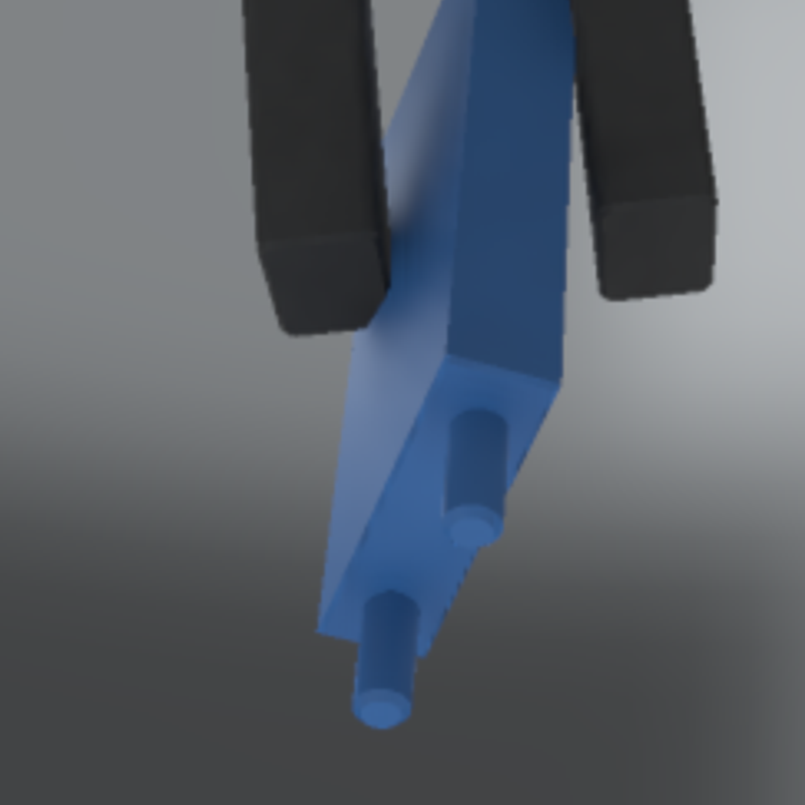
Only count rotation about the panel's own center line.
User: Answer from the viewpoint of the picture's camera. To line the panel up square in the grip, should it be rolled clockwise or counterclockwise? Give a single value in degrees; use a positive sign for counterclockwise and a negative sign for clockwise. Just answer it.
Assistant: 23
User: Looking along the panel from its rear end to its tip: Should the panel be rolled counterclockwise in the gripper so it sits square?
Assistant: no
